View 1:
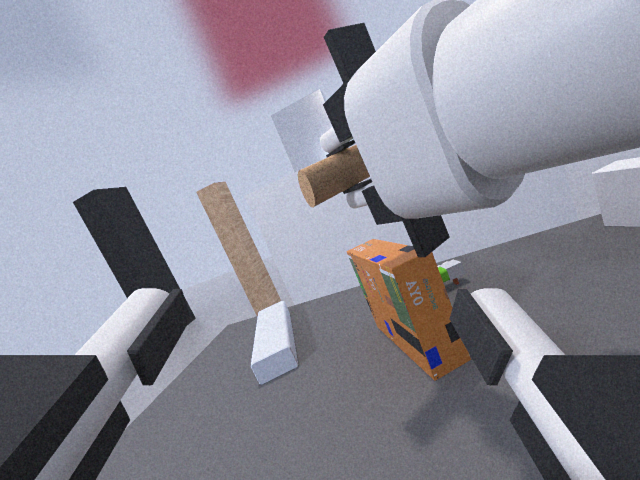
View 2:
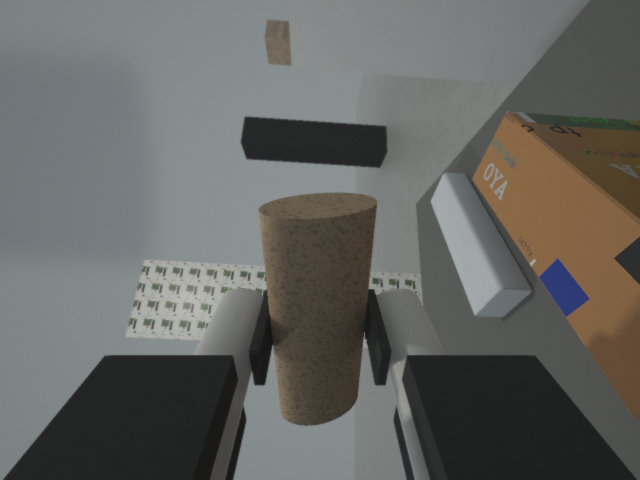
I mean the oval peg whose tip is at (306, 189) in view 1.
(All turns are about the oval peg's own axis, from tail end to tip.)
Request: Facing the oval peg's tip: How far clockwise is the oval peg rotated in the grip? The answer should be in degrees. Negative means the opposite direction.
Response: 17
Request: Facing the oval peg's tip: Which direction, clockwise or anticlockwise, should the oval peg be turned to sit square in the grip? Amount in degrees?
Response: anticlockwise, 17°
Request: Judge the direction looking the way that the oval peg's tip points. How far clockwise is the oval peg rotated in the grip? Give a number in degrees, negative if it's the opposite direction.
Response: -17
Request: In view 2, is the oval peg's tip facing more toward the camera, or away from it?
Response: away
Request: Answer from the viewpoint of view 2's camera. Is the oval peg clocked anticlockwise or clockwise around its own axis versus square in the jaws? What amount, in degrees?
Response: anticlockwise, 17°
